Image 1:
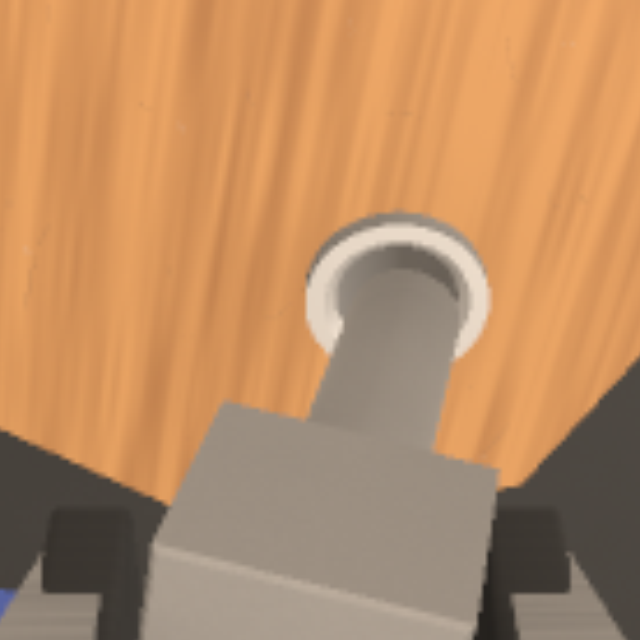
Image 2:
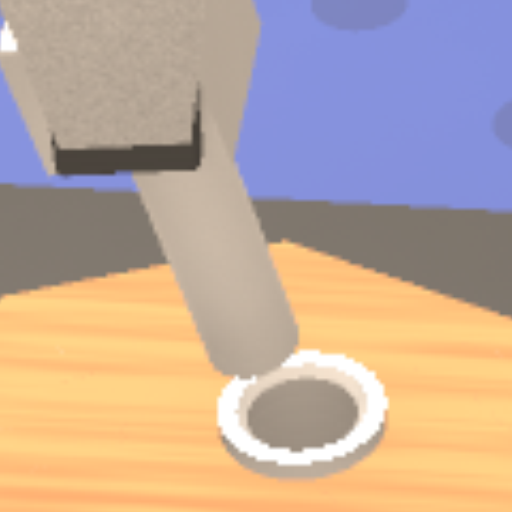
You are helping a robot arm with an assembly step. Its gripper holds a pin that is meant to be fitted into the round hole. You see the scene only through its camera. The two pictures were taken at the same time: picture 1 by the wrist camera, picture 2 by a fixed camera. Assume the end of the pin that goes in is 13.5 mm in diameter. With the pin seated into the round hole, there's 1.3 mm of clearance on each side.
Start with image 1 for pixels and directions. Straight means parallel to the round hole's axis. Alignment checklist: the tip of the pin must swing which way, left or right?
left
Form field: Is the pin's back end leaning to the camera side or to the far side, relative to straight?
The back end leans 11.1° to the camera side.
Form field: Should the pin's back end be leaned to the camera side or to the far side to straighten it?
The back end should be leaned 11.1° to the far side.
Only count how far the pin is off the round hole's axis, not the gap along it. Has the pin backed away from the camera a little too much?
No
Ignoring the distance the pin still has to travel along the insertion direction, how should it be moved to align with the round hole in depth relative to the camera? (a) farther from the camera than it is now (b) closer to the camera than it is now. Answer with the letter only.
a
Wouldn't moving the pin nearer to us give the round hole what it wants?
No
